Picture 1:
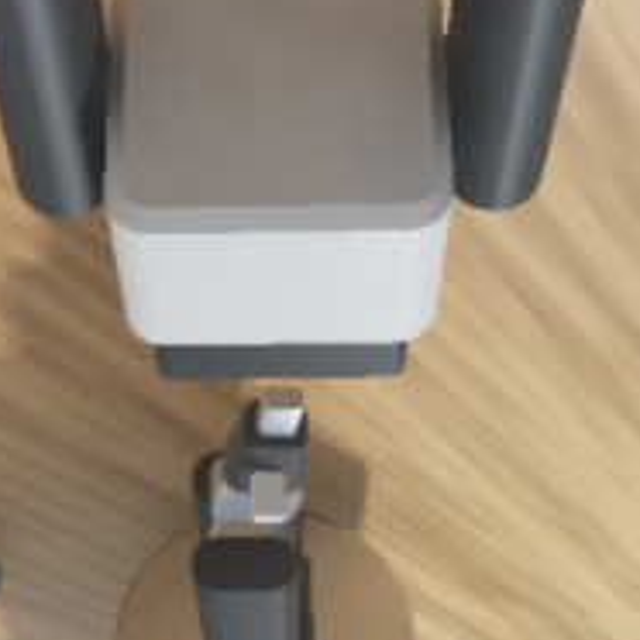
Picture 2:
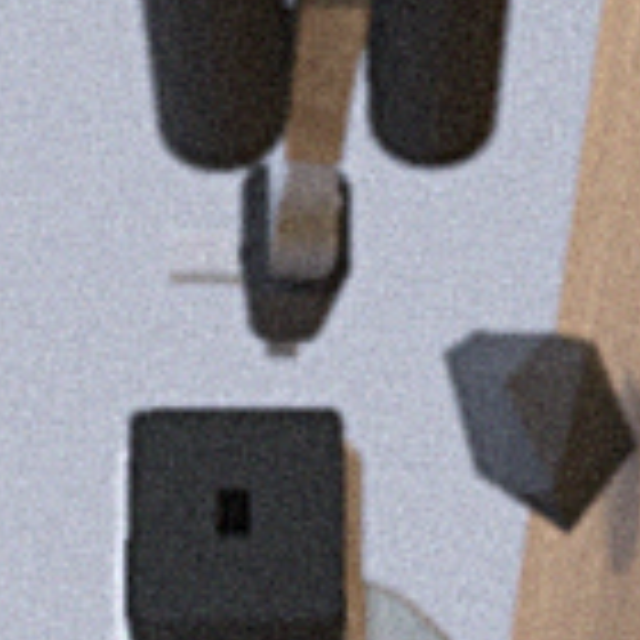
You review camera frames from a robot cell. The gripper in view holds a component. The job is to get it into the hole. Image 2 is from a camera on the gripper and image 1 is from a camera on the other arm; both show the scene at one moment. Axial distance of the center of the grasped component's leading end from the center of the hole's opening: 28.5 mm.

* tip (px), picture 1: (284, 397)
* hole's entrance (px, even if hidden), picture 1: (280, 279)
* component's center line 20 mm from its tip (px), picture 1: (261, 471)
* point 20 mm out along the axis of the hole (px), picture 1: (281, 398)
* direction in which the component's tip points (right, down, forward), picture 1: [0.10, -0.30, -0.95]
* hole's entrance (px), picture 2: (234, 511)
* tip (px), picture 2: (280, 334)
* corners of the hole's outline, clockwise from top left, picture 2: (217, 488), (252, 487), (252, 535), (216, 535)
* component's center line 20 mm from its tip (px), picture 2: (298, 210)
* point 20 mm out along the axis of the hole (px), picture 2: (222, 396)
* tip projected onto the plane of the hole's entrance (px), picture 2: (289, 508)
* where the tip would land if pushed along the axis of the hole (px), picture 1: (282, 230)
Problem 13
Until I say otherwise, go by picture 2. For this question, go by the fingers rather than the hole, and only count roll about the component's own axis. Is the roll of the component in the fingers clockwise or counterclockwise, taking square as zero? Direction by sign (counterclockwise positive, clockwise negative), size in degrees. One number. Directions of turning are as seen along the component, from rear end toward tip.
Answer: 0
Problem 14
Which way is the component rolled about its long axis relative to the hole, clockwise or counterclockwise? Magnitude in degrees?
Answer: 0 deg
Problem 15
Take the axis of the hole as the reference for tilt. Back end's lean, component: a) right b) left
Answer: a
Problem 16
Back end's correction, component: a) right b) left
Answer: b
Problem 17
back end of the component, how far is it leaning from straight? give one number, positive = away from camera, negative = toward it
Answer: -7°
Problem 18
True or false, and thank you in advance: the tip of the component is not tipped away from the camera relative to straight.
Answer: False
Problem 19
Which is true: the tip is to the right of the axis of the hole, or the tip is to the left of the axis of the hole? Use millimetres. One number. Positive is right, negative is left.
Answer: 4
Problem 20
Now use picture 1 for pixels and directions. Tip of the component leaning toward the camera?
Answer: Yes
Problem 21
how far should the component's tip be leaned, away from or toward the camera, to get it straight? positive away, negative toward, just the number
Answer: +4°
